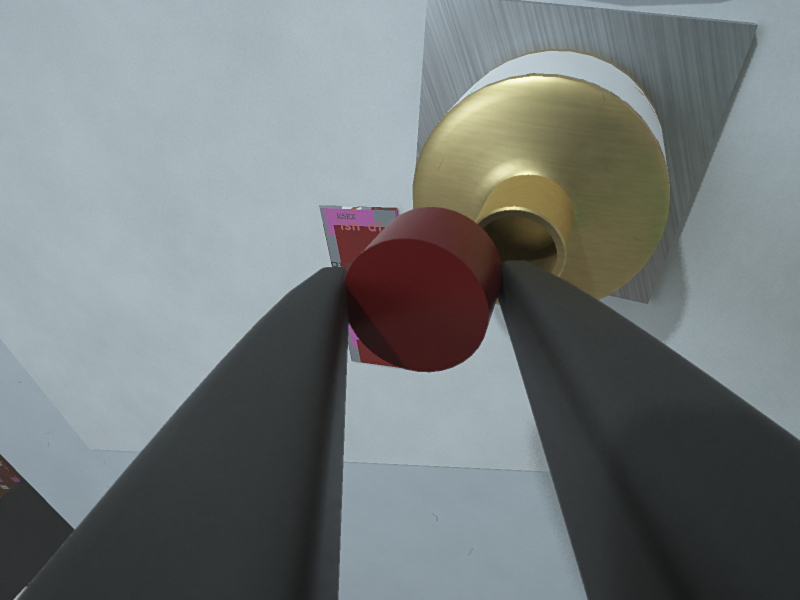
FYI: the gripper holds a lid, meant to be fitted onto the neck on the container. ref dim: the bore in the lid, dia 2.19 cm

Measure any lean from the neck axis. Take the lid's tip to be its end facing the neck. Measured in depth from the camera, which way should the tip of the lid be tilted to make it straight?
Toward the camera

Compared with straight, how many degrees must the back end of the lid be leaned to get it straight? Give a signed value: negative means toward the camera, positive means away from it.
+6.1°

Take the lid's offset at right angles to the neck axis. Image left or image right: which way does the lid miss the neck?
Image left

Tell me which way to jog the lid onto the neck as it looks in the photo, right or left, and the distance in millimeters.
Right, 13.2 millimeters
